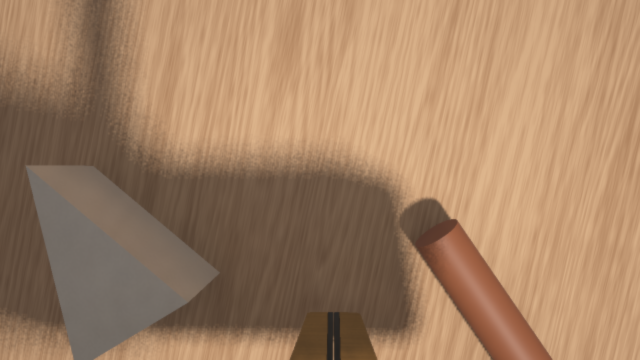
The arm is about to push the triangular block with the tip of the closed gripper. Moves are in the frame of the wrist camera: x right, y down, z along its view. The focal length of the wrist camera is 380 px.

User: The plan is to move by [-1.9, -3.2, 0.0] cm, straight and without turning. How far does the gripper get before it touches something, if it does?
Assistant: All the way
